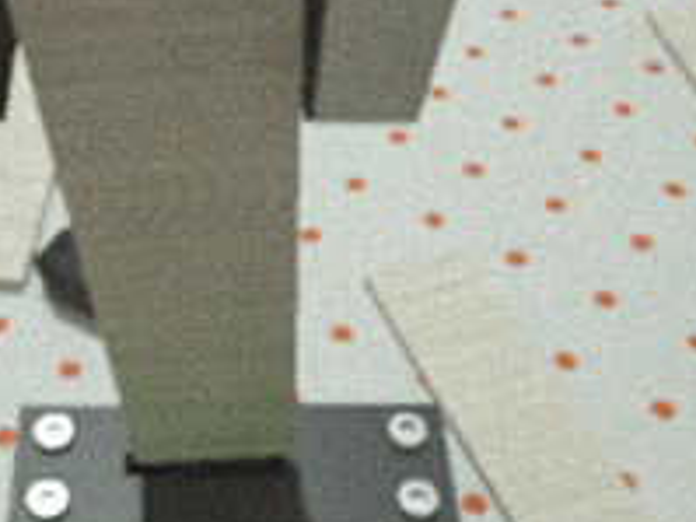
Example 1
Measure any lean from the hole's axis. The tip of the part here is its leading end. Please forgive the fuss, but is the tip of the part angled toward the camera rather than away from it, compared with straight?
No
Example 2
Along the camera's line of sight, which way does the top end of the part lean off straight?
Toward the camera
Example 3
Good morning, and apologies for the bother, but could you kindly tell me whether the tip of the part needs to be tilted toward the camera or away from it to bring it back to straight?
Toward
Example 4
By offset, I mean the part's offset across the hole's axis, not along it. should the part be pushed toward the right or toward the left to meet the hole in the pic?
toward the left
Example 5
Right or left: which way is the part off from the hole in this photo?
It's off to the right.
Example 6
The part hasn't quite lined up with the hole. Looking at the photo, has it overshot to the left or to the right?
It has overshot to the right.
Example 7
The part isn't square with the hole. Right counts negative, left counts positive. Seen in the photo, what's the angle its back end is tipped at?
3°
